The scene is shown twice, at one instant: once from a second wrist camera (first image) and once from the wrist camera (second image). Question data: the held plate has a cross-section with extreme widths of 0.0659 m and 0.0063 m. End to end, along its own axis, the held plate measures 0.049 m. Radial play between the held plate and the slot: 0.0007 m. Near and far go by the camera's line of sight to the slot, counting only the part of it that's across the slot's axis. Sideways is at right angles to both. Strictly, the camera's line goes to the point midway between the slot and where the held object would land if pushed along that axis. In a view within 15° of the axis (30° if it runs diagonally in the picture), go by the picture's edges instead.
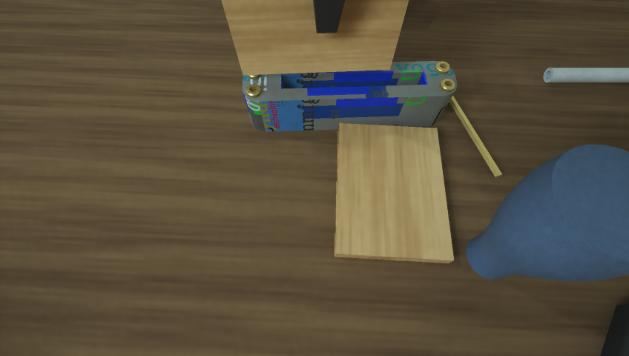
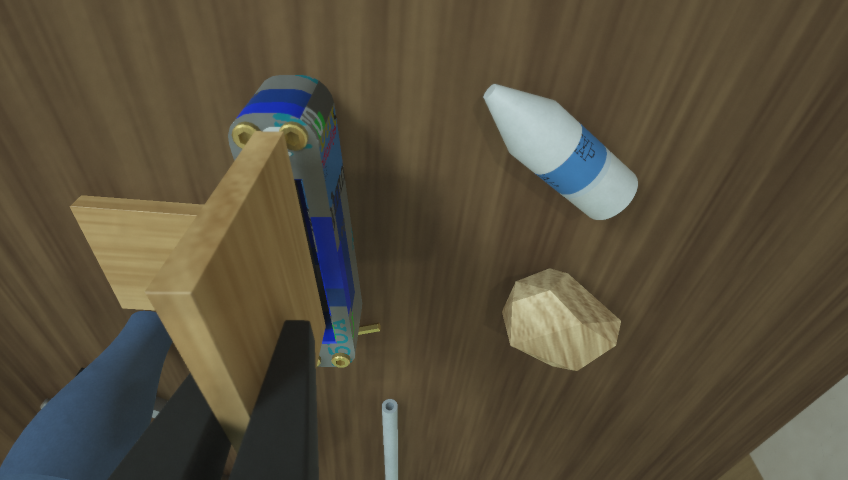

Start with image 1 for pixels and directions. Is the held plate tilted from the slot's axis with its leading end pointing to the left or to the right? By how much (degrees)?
Right, 1°
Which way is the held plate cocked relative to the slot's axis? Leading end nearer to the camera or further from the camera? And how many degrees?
0°
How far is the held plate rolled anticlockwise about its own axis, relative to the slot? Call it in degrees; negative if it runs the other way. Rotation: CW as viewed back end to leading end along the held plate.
0
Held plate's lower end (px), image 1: (316, 67)
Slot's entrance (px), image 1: (353, 79)
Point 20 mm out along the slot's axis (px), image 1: (359, 45)
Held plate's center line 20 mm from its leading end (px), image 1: (316, 30)
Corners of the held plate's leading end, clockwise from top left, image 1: (243, 64), (387, 59), (389, 70), (243, 75)
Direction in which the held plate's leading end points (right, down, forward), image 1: [0.01, 0.43, 0.90]
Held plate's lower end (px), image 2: (296, 245)
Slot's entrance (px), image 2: (307, 275)
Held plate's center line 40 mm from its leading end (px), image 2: (250, 375)
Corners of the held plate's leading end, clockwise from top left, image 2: (255, 130), (283, 130), (325, 325), (305, 325)
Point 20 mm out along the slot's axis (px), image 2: (293, 327)
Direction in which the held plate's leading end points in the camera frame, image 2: [0.00, -0.63, 0.78]
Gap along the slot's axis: 6.7 mm
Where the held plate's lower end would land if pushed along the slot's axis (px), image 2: (302, 229)
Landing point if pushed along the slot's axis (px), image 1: (316, 78)
